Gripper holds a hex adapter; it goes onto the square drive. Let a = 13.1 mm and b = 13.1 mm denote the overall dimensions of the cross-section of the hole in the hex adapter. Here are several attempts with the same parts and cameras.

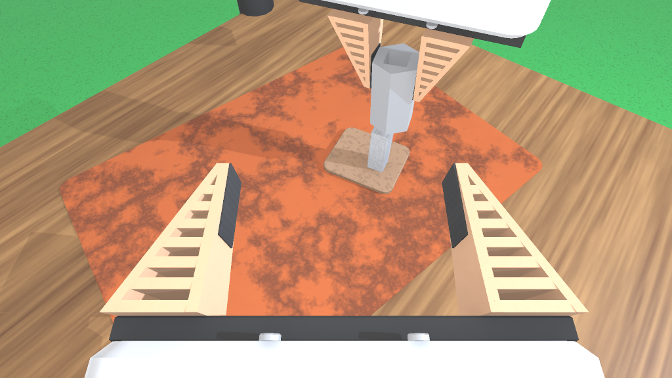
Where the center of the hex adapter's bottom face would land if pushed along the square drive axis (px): (389, 128)
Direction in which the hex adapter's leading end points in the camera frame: [0.06, 0.56, 0.83]

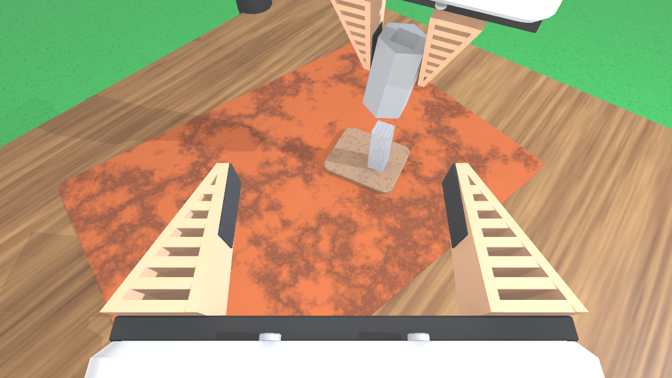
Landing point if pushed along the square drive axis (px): (380, 128)
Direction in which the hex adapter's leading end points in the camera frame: [-0.11, 0.51, 0.85]

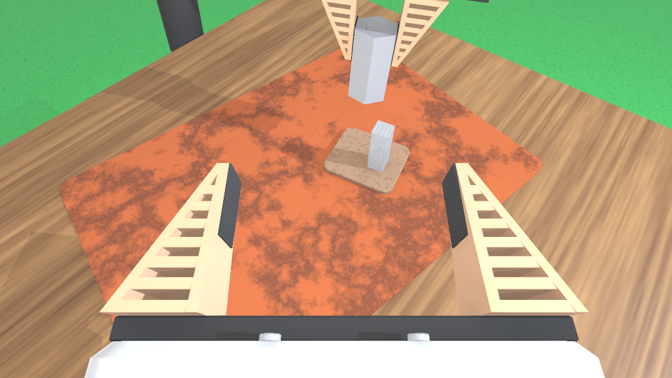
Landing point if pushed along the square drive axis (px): (365, 101)
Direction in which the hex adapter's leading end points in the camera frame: [-0.06, 0.63, 0.78]

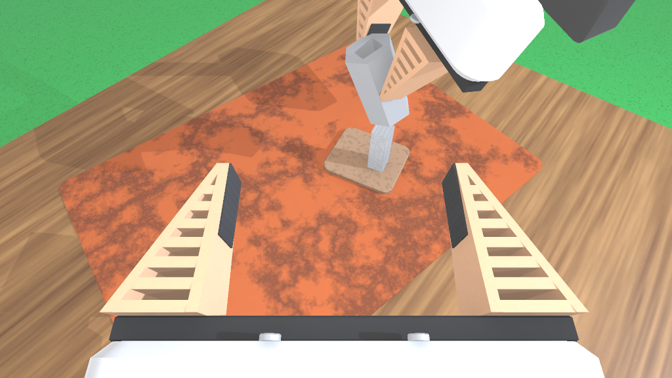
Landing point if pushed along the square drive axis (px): (385, 131)
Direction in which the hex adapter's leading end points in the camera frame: [0.37, 0.56, 0.74]

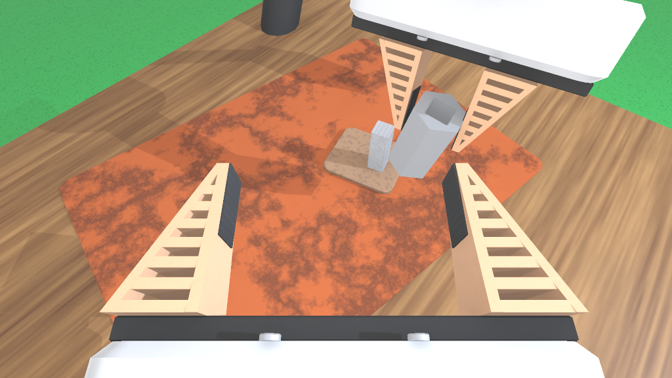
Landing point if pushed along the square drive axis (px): (408, 164)
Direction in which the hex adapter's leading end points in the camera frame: [-0.14, 0.45, 0.88]

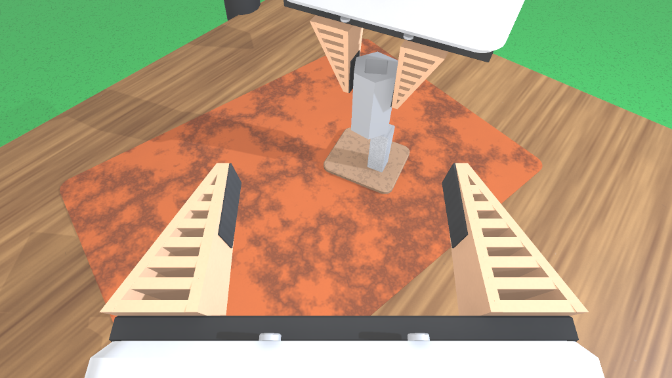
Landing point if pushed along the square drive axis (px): (369, 124)
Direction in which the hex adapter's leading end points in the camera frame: [0.00, 0.55, 0.83]

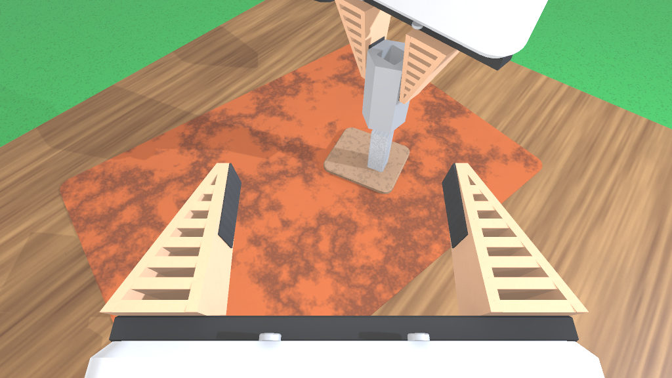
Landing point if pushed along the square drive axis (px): (381, 130)
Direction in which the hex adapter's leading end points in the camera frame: [0.00, 0.55, 0.83]

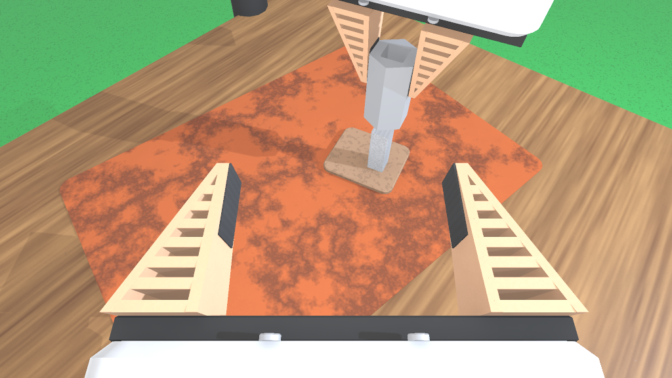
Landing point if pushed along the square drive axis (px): (383, 129)
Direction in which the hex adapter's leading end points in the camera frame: [0.00, 0.55, 0.83]
